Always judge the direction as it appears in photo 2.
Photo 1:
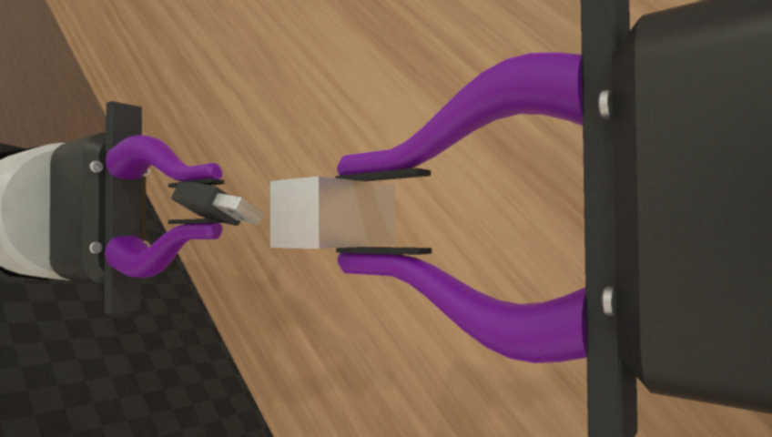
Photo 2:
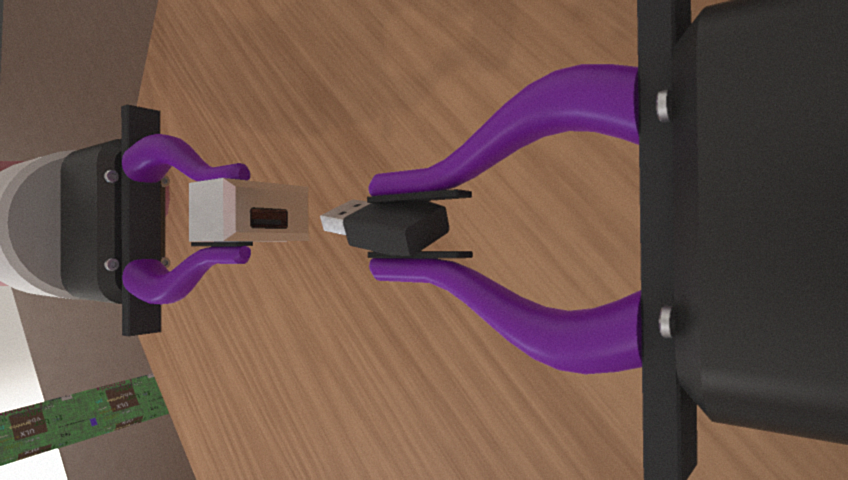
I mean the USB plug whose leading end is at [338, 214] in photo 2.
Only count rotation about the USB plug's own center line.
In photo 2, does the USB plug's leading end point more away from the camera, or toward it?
Away
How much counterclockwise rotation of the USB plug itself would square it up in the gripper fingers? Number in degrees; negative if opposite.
-25.2
